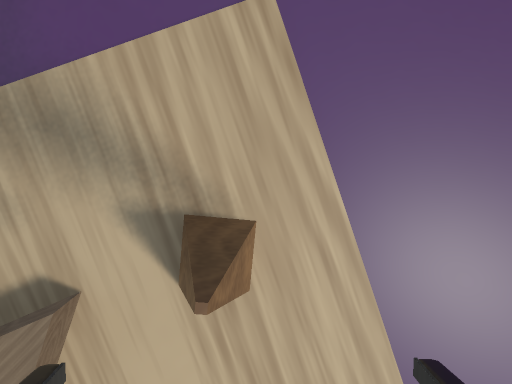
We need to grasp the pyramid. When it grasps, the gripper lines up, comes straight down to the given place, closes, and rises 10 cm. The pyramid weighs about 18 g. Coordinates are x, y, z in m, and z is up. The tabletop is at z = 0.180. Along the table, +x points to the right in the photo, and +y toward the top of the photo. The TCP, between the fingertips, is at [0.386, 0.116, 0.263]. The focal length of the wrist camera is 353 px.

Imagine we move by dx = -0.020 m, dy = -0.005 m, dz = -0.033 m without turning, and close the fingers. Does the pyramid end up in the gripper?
No

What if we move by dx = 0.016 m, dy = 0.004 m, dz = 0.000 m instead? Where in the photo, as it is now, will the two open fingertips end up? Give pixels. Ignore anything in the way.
[130, 354] and [473, 350]

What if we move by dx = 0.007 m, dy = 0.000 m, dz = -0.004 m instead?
[101, 362] and [432, 358]
